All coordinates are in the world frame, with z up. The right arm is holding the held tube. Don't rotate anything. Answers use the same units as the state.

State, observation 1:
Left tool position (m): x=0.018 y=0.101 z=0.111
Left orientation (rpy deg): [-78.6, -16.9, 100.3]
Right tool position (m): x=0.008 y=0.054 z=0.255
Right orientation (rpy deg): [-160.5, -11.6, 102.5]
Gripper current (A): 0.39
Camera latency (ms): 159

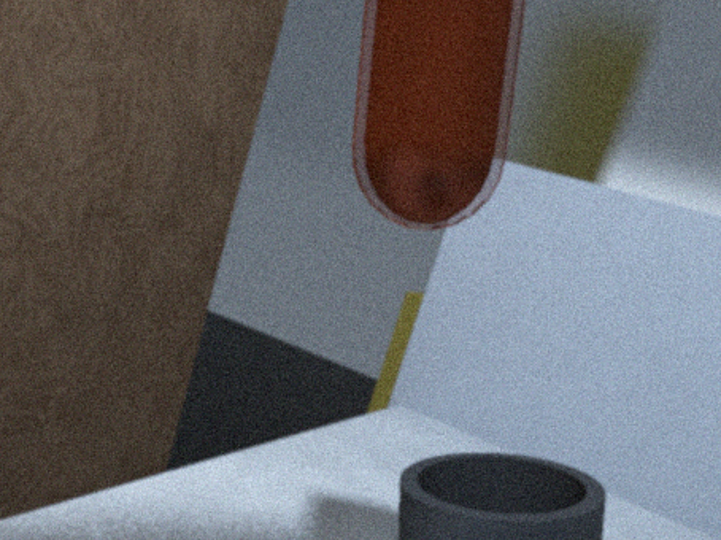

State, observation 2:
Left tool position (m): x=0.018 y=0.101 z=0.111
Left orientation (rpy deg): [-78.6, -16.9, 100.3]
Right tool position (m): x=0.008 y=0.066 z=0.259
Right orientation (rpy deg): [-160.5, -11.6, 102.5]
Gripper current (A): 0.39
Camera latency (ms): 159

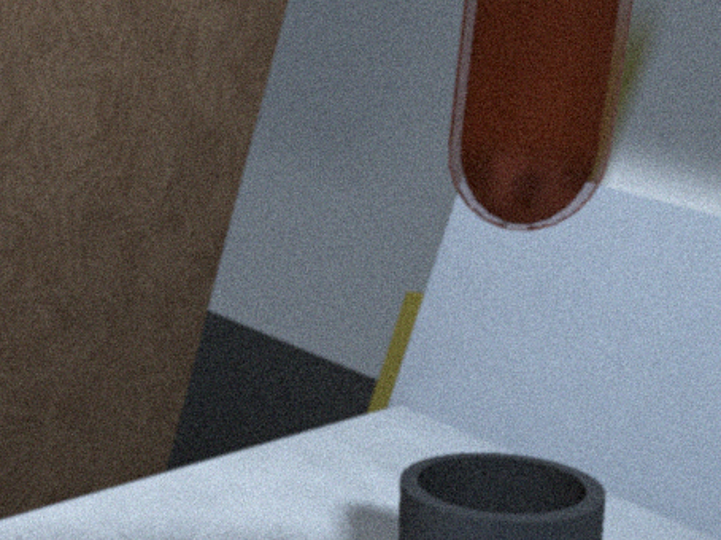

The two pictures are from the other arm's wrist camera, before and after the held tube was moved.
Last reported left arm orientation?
[-78.6, -16.9, 100.3]

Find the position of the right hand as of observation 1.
x=0.008 y=0.054 z=0.255
